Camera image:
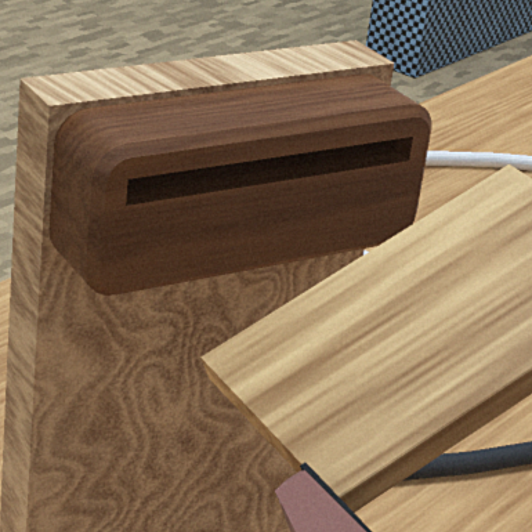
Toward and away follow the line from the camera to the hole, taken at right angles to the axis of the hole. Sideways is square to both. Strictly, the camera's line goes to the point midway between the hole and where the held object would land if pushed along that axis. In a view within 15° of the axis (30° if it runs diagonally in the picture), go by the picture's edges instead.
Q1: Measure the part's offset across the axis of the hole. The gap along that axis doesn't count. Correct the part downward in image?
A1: No
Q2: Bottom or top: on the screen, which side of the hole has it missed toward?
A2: bottom
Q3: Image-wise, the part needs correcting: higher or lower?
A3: Higher
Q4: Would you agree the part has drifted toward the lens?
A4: Yes
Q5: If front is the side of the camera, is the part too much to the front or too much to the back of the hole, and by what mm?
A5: Too much to the front, 5.7 mm.
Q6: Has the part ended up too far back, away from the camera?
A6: No
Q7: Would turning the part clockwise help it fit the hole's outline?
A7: Yes.
